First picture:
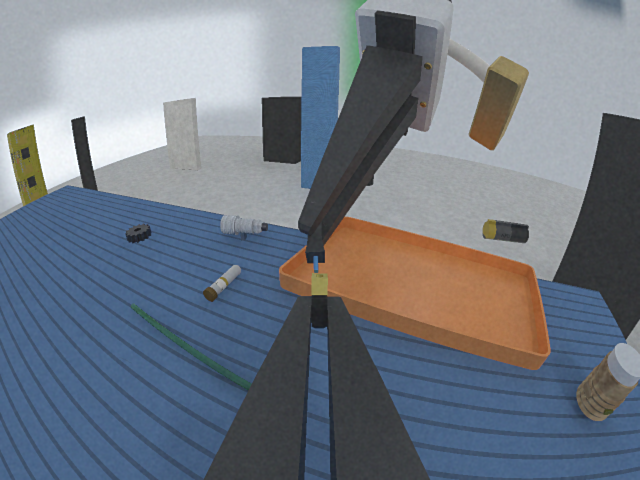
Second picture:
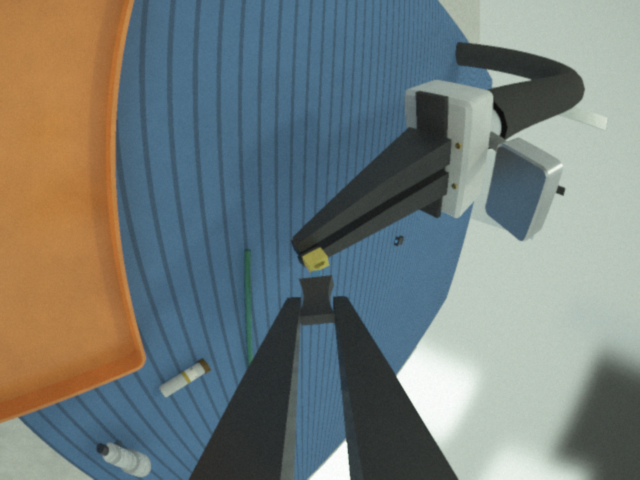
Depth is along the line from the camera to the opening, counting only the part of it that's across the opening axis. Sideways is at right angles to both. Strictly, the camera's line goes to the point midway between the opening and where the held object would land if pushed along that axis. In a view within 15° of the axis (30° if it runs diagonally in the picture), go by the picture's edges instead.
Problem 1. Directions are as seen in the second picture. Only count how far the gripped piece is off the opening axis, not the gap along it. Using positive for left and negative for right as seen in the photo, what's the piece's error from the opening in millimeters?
+3.0 mm
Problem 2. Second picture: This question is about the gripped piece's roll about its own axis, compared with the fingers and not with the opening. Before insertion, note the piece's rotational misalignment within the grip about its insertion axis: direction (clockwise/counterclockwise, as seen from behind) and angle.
Counterclockwise, 9°
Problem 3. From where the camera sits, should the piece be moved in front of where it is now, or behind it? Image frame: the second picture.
in front
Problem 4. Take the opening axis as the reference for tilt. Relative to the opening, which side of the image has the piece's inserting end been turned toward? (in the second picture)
Right
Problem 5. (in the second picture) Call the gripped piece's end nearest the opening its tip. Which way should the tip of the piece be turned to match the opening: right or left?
Left
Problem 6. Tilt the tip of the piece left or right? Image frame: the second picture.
Left
